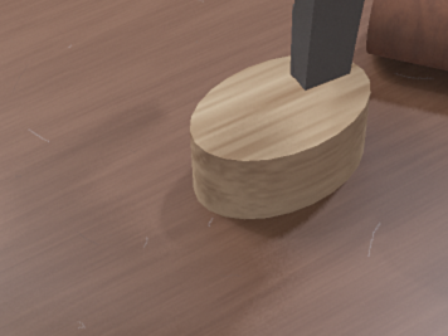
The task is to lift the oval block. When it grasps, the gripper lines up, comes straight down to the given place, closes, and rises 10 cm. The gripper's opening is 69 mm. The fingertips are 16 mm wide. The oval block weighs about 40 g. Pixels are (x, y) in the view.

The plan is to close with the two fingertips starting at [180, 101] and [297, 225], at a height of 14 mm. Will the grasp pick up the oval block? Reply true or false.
true
